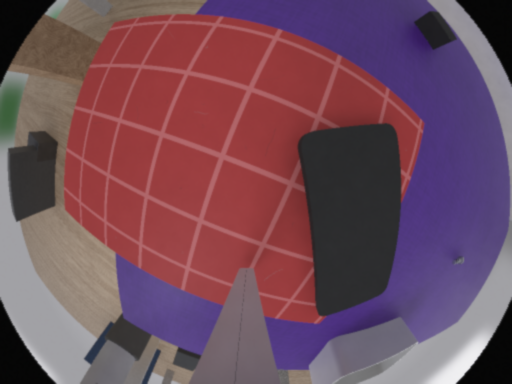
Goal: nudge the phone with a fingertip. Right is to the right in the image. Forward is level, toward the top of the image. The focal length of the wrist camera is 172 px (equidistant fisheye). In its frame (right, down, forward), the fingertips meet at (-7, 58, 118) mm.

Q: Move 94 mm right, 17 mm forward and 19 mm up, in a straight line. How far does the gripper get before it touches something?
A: All the way
